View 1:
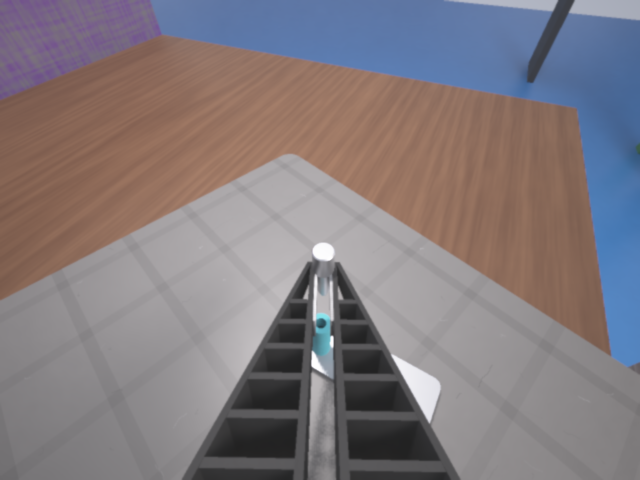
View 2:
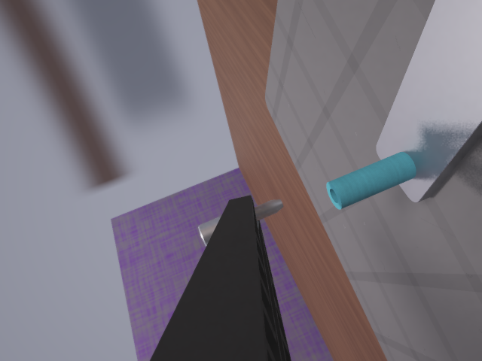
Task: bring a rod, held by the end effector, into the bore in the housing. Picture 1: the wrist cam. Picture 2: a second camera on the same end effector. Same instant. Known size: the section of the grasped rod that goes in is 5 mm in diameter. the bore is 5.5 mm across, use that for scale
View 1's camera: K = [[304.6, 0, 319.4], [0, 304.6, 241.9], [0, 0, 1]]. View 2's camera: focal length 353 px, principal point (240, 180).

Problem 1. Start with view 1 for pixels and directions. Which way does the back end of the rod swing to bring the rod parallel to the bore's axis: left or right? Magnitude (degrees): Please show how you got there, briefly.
Tip at (323, 293)
30 mm back along its center line: (323, 252)
If it were straight, that would be at (324, 252)
The difference has a component of 0.7 px left
At about 2.66 px/mm, that's 0.7 / 2.66 = 0.3 mm
Its back end leans asin(0.3 / 30) = 1° that way, so its tip points right
=> 1° right
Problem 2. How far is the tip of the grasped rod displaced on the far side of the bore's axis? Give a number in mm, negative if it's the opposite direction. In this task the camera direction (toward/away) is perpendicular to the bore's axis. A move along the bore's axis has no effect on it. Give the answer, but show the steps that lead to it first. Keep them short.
View 1: tip at (323, 293), bore at (320, 323)
View 2: tip at (281, 203), bore at (333, 195)
Let g be the gap along the axis, d the offset away from view 1's camera, and s the offset to the right in view 1
s ≈ 1.2 mm
In view 1 it looks 13.0 mm out along the axis: 0.43 g + 0.9 d - 0.01 s = 13.0
In view 2 it looks 17.8 mm out along the axis: 0.95 g + 0.24 d - 0.19 s = 17.8
Solving: g = 17.4 mm, d = 6.1 mm
=> +6.1
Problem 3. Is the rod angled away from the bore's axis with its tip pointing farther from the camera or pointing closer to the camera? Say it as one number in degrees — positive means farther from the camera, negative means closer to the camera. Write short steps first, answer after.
If it were straight, the rod would be seen about 31° from end-on
It's seen about 30° from end-on
Its back end leans 31 - 30 = 1° closer to the camera, so its tip points farther from the camera
=> +1
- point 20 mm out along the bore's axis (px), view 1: (320, 302)
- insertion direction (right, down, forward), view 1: [0.00, 0.64, 0.76]
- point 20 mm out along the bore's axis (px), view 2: (282, 217)
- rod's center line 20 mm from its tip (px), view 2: (230, 225)
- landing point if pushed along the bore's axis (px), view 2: (325, 185)
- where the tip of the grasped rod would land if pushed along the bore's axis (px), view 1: (323, 311)
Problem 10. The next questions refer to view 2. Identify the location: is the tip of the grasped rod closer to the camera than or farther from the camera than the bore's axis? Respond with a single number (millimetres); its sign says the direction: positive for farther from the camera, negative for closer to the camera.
+4.2
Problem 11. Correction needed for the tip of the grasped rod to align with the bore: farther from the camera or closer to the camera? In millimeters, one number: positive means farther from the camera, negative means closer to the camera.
-4.2
